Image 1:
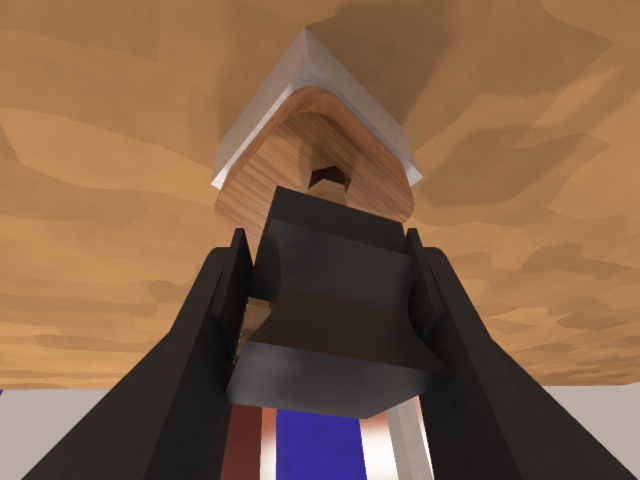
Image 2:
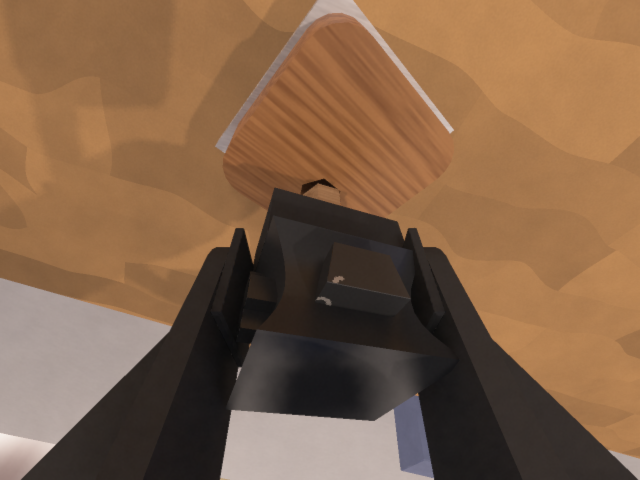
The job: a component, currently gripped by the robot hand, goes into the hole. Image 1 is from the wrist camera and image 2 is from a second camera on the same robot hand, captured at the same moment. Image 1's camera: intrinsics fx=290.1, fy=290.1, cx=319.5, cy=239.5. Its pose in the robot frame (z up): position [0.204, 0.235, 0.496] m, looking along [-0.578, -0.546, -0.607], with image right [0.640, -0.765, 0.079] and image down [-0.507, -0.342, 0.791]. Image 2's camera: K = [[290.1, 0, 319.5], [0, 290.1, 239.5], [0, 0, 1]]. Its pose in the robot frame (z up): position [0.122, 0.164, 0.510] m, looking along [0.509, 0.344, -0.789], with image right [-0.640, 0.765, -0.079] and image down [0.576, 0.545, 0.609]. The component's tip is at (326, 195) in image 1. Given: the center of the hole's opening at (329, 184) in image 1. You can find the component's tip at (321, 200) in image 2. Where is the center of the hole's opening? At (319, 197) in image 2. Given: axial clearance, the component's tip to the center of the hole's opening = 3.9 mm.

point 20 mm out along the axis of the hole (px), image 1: (328, 229)
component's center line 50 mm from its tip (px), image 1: (323, 358)
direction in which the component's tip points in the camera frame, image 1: [0.03, -0.73, 0.68]
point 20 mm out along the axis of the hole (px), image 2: (321, 238)
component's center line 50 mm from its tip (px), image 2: (330, 356)
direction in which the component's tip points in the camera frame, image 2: [-0.03, -0.69, 0.73]
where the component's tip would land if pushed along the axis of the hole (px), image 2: (321, 193)
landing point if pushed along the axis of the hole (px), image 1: (327, 188)
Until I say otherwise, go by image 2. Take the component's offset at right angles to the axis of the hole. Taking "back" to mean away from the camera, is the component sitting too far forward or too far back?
too far forward
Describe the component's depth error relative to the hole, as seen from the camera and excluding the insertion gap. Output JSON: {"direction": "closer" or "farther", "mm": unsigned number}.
{"direction": "closer", "mm": 1.4}
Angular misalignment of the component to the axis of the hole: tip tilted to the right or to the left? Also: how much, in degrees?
0.0 degrees
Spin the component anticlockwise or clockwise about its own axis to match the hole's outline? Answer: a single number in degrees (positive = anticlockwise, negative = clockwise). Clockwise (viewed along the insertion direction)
-23.0
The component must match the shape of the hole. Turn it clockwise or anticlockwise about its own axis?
clockwise
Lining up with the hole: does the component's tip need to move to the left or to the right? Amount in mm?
left, 0.7 mm
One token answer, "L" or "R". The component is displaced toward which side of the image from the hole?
R
